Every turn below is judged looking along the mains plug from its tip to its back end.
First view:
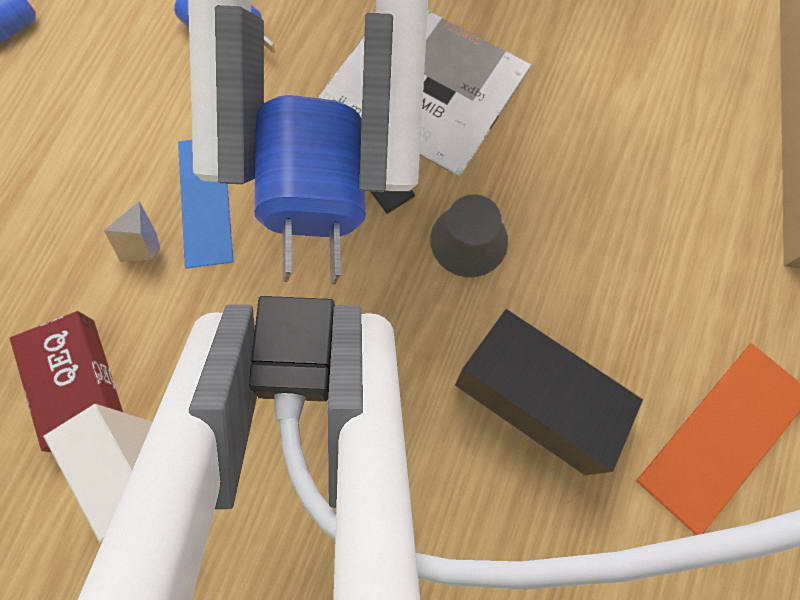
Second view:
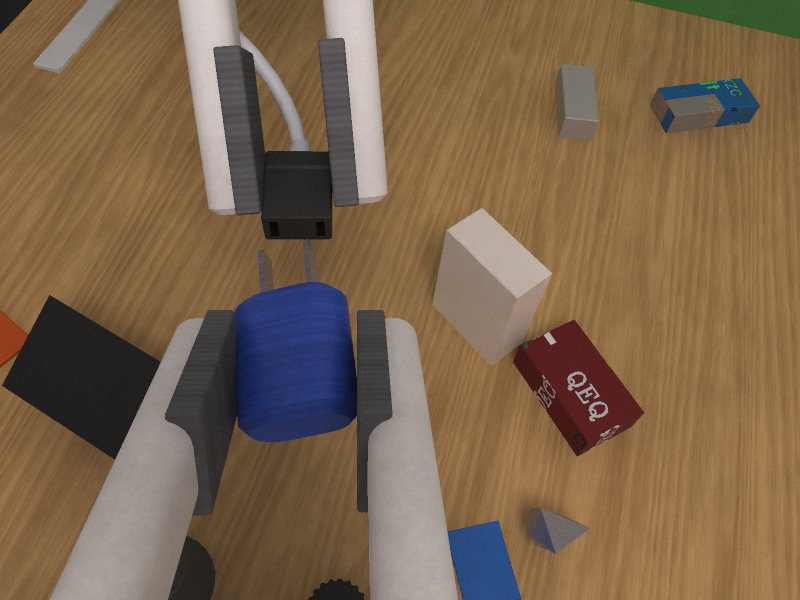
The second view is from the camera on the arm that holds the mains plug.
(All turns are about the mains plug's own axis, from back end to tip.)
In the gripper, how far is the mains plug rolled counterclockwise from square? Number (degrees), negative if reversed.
-16
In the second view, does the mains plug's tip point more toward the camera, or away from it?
away
